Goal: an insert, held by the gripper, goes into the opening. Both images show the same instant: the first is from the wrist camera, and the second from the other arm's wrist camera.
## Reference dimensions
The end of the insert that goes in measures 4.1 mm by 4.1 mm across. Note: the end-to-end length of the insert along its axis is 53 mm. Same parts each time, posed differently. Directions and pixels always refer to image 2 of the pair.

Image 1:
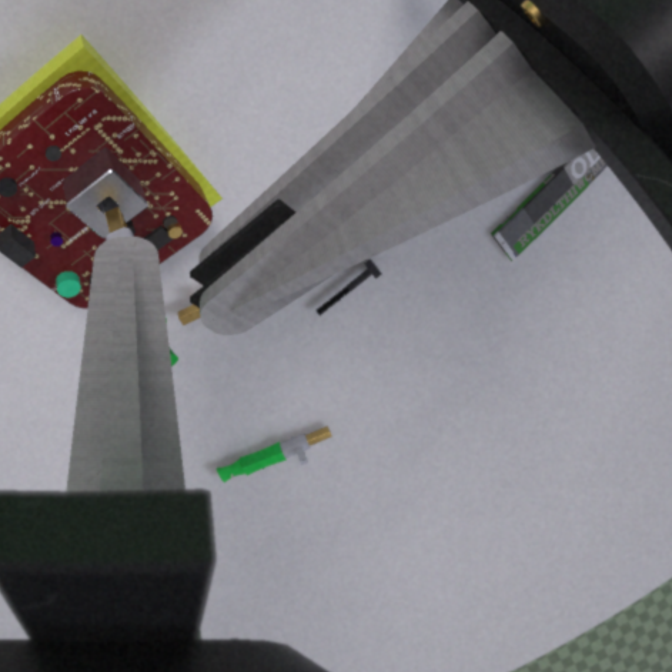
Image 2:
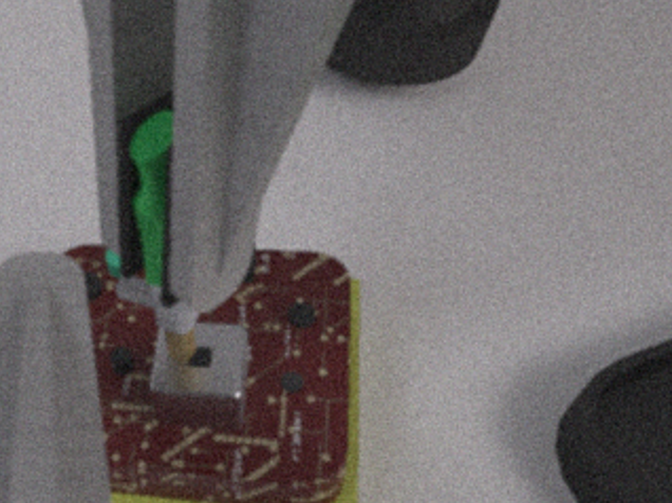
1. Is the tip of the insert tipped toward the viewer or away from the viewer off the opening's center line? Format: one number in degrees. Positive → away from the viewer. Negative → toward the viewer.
0.0
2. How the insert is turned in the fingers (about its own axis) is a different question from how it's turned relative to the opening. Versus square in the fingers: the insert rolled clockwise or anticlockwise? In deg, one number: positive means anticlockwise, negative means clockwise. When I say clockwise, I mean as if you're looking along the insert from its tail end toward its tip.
20.9
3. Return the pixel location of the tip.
(182, 352)
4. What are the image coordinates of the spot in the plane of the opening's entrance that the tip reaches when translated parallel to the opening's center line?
(182, 353)
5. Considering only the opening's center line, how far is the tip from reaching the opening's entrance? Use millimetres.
0.4 mm

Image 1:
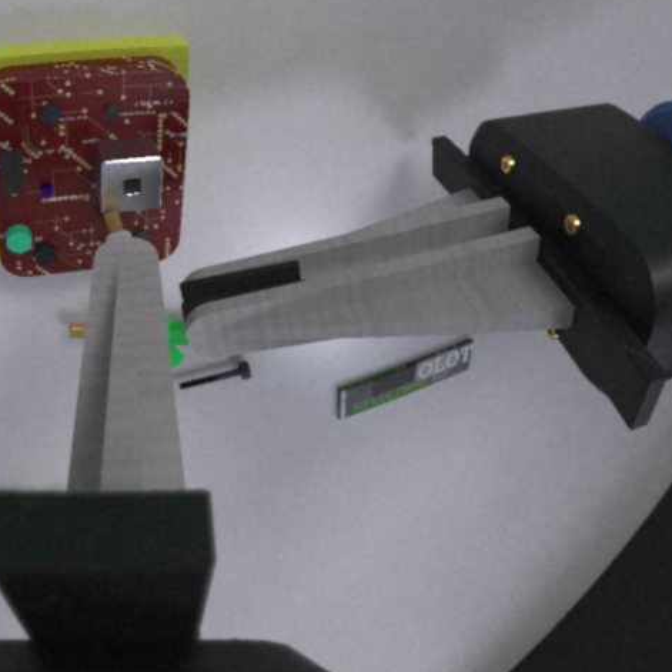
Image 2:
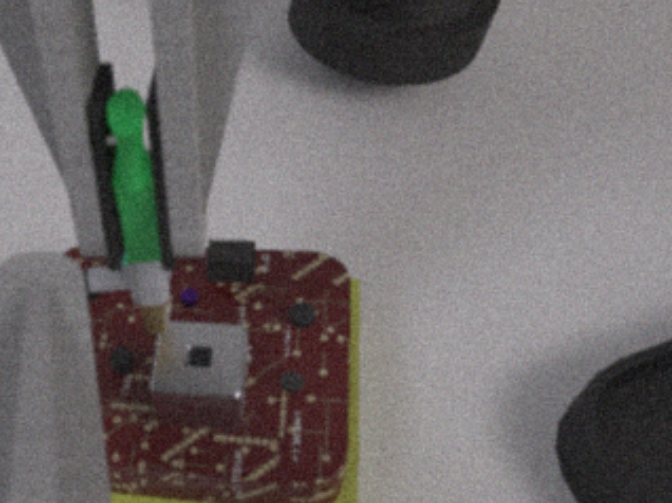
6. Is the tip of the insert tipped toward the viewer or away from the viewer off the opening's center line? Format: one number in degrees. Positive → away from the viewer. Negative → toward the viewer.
1.1
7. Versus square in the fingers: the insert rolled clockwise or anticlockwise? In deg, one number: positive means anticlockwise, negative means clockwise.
8.1
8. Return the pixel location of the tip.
(155, 325)
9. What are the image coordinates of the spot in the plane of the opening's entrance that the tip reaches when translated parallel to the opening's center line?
(156, 328)
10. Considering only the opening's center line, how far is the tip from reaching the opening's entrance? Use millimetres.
1.0 mm
